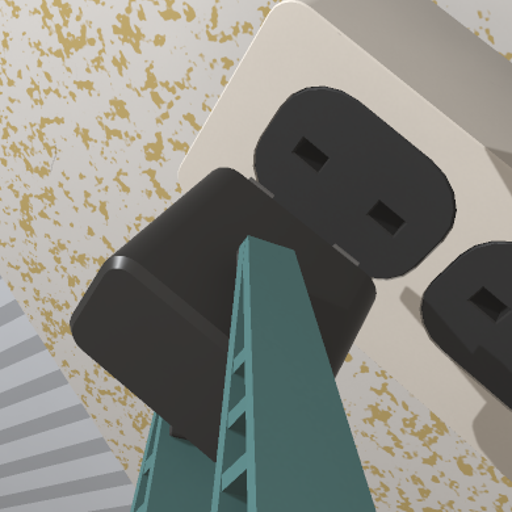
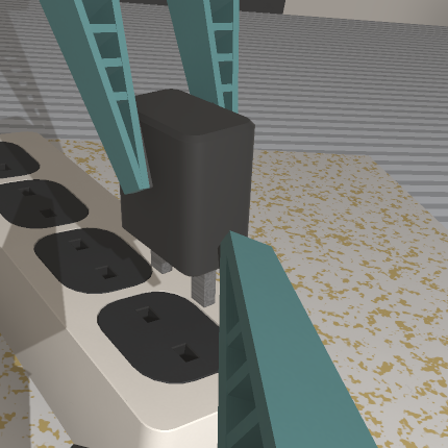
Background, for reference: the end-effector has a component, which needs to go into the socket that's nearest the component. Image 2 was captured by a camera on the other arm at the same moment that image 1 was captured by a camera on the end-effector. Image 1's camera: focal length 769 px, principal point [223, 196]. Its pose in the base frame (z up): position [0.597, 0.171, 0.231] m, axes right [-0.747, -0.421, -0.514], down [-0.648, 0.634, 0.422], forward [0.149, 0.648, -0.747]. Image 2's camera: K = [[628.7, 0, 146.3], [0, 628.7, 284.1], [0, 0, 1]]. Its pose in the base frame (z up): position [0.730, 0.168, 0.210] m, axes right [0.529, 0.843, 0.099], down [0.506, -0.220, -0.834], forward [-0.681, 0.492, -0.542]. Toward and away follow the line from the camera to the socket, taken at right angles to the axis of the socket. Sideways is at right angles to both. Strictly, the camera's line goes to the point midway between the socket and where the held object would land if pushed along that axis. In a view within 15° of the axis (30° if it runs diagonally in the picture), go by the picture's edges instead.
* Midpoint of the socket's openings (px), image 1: [348, 187]
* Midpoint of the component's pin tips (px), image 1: [300, 224]
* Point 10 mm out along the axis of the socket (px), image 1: [329, 206]
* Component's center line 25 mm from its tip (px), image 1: [254, 282]
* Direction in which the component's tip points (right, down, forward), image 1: [0.42, -0.39, 0.82]
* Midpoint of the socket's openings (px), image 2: [166, 332]
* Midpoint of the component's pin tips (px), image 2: [181, 284]
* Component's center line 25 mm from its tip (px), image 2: [181, 211]
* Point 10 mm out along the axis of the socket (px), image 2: [170, 307]
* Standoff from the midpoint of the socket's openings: 19.2 mm
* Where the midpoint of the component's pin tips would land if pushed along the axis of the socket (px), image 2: [173, 334]
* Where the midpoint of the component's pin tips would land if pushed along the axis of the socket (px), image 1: [337, 186]

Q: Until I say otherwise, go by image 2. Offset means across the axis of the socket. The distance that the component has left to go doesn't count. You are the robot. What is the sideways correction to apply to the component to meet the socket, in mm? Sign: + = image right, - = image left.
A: -2.5 mm

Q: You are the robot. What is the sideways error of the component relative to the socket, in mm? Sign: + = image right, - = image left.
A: +2.5 mm

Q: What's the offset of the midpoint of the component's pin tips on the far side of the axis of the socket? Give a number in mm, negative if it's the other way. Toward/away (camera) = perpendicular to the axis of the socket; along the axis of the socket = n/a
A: -0.4

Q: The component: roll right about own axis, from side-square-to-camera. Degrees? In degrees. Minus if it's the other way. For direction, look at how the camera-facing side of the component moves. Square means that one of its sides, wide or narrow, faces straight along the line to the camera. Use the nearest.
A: 35

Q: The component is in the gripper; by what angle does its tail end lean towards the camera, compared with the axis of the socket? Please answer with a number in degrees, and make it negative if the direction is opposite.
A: 1

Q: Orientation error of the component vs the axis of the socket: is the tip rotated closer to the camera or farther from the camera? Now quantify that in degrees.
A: 1 degree farther

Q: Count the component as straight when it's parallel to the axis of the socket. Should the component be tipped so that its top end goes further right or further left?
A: right

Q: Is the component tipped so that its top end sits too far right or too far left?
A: left
